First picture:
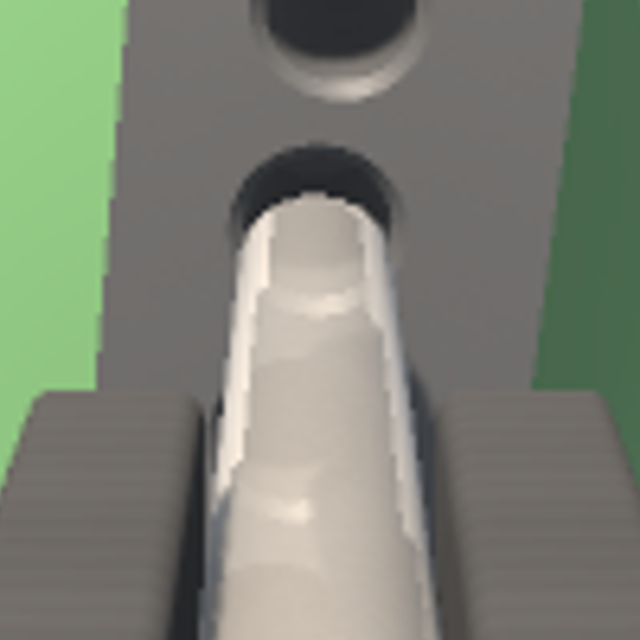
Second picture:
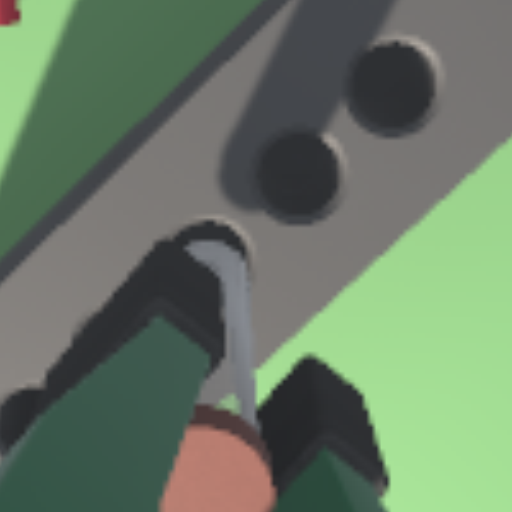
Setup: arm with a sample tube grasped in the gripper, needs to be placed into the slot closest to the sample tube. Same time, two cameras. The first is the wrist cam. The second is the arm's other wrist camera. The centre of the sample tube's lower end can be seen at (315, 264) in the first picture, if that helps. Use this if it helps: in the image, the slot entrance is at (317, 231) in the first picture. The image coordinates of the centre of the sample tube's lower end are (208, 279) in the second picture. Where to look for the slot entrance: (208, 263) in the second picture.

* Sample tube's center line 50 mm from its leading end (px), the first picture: (318, 593)
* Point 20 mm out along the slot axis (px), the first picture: (317, 322)
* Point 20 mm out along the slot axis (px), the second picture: (207, 299)
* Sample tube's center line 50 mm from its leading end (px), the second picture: (202, 396)
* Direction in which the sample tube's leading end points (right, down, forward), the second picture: [0.01, -0.31, 0.95]
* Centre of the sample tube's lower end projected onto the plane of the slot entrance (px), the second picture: (208, 264)
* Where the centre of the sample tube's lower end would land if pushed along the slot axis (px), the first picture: (315, 229)

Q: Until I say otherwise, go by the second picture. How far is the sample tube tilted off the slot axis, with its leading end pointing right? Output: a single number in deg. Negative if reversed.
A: 1
